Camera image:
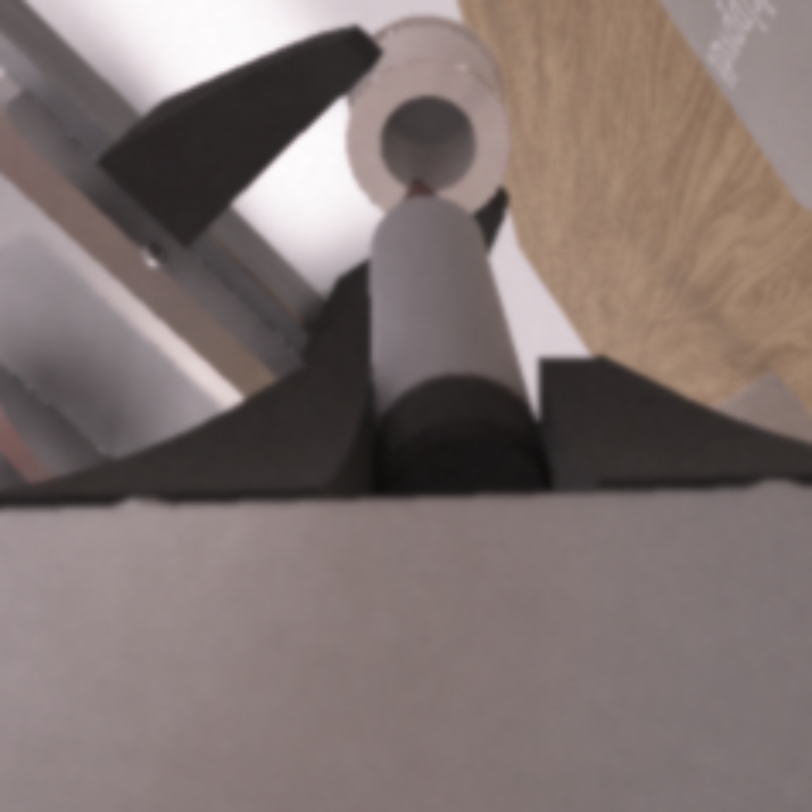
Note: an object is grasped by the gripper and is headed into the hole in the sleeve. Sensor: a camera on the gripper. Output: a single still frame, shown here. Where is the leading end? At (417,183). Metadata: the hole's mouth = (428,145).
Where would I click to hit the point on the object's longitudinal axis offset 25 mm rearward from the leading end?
(424,229)
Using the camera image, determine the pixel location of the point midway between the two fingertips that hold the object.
(456,404)
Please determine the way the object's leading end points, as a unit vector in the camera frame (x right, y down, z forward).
[-0.07, -0.47, 0.88]
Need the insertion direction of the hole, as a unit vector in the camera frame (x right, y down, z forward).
[-0.04, -0.47, 0.88]
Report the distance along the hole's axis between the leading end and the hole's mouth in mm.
Unclear when looking along the axis: probably 0 to 16 mm. A side view would settle it.
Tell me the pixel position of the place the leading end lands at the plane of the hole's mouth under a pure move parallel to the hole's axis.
(417,173)
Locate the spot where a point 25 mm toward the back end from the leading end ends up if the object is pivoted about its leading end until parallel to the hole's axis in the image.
(417,229)
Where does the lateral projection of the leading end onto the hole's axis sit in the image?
(428,153)
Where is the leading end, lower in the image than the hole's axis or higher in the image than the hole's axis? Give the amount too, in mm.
Lower, 4.8 mm
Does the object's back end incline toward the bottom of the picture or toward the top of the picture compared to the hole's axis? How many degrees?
0°
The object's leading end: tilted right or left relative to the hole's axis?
Left
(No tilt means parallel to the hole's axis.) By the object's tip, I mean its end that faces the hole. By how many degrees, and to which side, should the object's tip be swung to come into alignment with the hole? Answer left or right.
2 degrees, right
